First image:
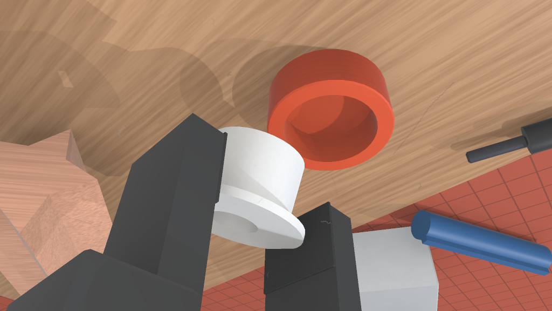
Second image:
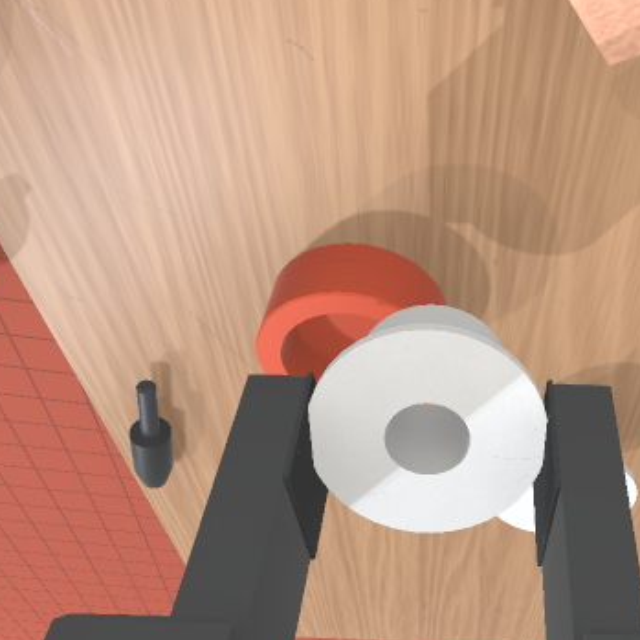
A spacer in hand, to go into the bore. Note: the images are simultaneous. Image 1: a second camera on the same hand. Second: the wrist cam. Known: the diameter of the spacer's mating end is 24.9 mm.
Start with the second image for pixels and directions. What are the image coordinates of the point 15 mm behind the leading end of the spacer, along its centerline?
(428, 425)

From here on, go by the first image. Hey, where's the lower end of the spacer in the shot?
(257, 154)

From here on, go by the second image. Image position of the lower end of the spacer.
(432, 375)

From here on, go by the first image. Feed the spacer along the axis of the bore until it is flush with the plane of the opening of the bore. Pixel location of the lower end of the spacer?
(259, 121)

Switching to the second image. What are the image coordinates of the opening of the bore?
(351, 363)

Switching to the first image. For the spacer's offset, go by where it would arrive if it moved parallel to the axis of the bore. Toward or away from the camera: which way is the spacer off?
Toward the camera

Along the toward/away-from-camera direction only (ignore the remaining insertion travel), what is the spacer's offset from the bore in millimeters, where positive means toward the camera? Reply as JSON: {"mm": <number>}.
{"mm": 4.4}

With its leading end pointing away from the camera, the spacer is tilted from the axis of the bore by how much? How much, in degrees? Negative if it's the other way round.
-13

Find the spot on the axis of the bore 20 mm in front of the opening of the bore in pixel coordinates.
(335, 188)

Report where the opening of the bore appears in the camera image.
(330, 131)

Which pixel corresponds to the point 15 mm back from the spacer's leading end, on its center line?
(238, 208)

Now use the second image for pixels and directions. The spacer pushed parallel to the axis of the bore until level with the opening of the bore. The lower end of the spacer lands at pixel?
(436, 322)

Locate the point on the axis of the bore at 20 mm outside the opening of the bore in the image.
(334, 452)
